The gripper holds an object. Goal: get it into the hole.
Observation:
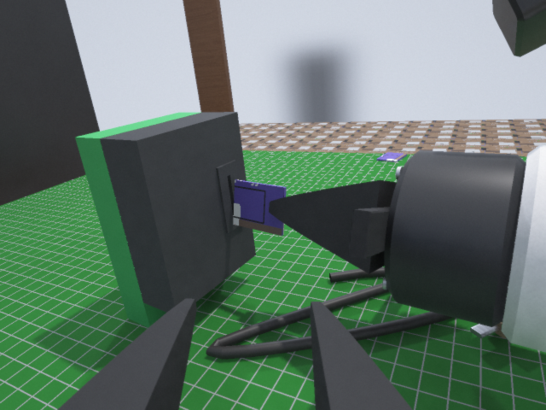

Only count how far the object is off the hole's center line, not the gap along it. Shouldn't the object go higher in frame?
Yes

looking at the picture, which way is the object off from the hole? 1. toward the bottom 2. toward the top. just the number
1

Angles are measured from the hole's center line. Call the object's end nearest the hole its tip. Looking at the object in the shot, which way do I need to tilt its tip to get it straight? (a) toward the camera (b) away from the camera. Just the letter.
a

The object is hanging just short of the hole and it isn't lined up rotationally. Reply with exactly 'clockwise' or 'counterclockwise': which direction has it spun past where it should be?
clockwise

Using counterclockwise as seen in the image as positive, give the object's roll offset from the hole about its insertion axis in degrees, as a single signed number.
-14

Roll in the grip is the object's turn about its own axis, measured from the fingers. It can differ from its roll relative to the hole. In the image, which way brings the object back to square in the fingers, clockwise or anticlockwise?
clockwise
